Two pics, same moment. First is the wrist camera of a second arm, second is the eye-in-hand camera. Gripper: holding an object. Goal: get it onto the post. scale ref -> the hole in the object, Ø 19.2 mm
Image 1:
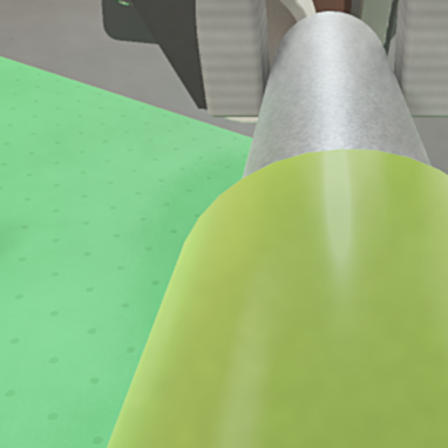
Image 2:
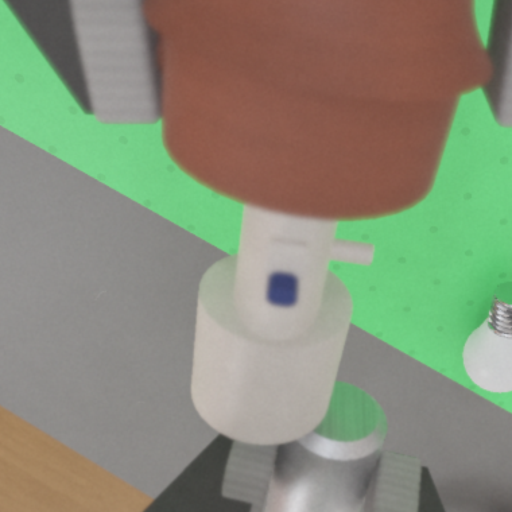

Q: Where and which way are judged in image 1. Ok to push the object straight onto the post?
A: Not yet. Shift the object 14 mm right and 2 mm down in the image. Then push it straight on.
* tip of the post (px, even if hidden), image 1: (330, 71)
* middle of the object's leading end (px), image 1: (245, 53)
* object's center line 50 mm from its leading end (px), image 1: (267, 2)
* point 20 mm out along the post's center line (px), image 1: (328, 43)
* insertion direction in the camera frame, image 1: [0.02, 0.55, -0.83]
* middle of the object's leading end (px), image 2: (261, 391)
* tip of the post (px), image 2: (338, 410)
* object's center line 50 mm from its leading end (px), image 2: (308, 108)
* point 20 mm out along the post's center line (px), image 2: (363, 322)
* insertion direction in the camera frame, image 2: [-0.18, 0.78, 0.60]
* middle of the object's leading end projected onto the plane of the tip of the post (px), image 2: (259, 401)
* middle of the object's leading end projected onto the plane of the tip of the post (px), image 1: (243, 56)
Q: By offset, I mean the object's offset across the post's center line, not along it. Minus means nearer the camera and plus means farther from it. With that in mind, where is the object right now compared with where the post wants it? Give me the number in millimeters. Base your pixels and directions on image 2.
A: -2 mm
